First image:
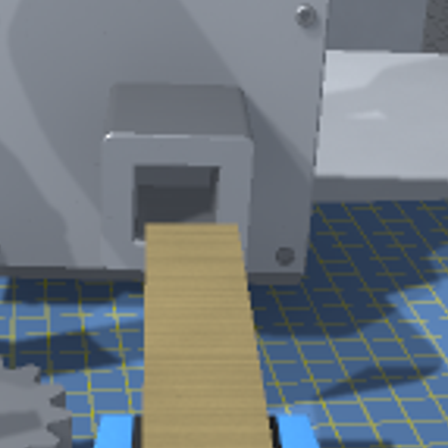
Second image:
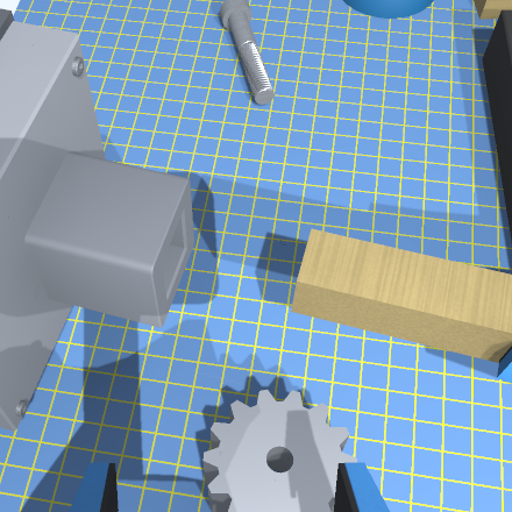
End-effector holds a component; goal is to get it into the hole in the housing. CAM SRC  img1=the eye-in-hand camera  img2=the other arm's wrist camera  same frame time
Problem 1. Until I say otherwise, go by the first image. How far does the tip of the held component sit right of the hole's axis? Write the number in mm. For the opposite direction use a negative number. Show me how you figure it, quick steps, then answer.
Tip at (191, 265), hole at (176, 206)
Gap along the axis ≈ 33.8 mm
Pushed straight in, it lands at (187, 189)
Its miss has a component of 11.9 px right
Scale that way ≈ 4.86 px/mm
Offset = 11.9 / 4.86 = 2.4 mm
Final answer: 2.4
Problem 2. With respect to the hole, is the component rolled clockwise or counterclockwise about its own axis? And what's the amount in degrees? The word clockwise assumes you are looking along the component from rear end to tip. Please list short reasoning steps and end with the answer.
Across its tip, its midline runs from (146, 265) to (236, 264)
Matched to the hole, that would run from (146, 264) to (236, 266)
So it's rolled about 2° counterclockwise
Final answer: 2° counterclockwise
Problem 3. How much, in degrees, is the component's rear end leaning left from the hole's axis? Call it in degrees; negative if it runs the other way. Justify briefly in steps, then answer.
Tip at (191, 265)
50 mm back along its center line: (202, 437)
If it were straight, that would be at (199, 433)
The difference has a component of 3.2 px right
At about 7.36 px/mm, that's 3.2 / 7.36 = 0.4 mm
Its rear end leans asin(0.4 / 50) = 0° that way
Final answer: 0
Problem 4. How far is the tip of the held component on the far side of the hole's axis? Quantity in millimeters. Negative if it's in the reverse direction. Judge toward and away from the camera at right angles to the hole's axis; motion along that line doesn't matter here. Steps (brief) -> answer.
The first image: tip at (191, 265), hole at (176, 206)
The second image: tip at (300, 271), hole at (175, 255)
Let g be the gap along the axis, d the offset away from the first image's camera, and s the offset to the right in the first image
s ≈ 2.4 mm
In the first image it looks 10.5 mm out along the axis: 0.41 g + 0.91 d - 0.01 s = 10.5
In the second image it looks 32.5 mm out along the axis: 0.97 g + 0.2 d + 0.11 s = 32.5
Solving: g = 34.0 mm, d = -3.8 mm
Final answer: -3.8
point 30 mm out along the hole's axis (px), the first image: (178, 273)
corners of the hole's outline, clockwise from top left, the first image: (136, 167), (219, 169), (215, 244), (134, 241)
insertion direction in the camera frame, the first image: [0.00, -0.41, 0.91]
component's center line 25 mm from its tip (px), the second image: (397, 294)
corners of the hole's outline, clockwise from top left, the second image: (183, 212), (186, 248), (167, 297), (163, 263)
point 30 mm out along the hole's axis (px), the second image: (283, 282)
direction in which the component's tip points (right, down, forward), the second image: [-0.96, -0.25, 0.15]
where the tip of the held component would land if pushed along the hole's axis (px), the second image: (177, 241)
